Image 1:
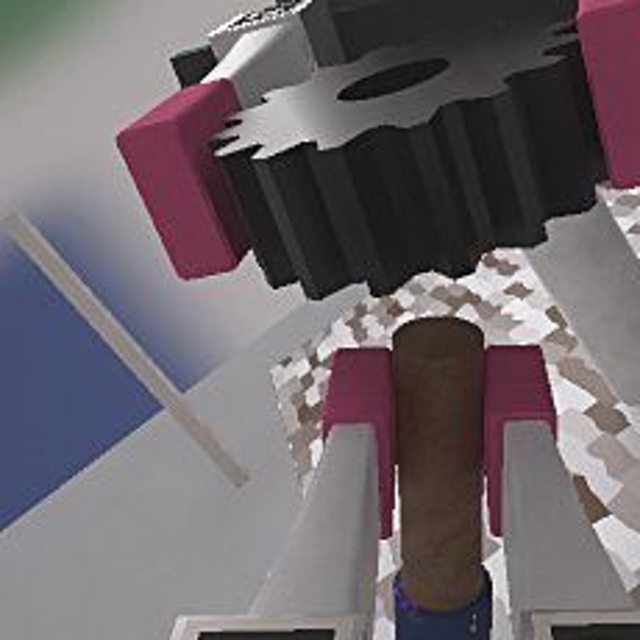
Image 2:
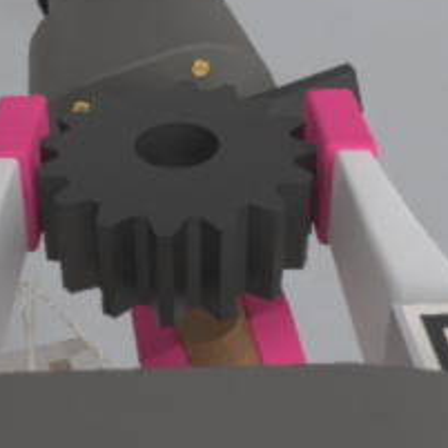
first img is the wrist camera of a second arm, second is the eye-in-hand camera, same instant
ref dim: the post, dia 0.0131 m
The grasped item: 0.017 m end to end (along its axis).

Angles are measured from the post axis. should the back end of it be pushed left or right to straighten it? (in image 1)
right

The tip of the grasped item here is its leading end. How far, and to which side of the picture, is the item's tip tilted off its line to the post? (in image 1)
15° to the right

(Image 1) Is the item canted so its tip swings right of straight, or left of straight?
Right

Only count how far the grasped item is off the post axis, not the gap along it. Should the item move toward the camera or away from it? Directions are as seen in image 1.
away
